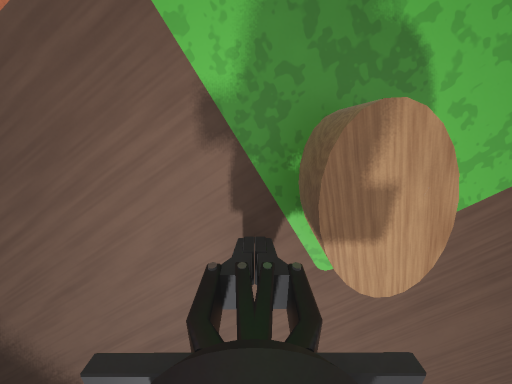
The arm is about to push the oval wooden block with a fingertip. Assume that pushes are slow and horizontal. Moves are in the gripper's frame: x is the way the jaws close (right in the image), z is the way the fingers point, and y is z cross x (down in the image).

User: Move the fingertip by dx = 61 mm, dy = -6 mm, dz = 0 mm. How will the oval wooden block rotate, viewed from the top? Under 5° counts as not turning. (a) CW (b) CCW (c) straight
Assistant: b

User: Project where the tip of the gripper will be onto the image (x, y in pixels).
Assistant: (344, 245)

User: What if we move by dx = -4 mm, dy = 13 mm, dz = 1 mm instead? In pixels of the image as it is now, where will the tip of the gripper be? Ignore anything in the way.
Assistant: (248, 267)

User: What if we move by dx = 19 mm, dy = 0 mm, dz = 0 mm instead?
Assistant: (282, 252)

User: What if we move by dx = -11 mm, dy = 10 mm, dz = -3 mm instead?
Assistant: (238, 267)

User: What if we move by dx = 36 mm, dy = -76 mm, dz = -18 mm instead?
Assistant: (333, 140)
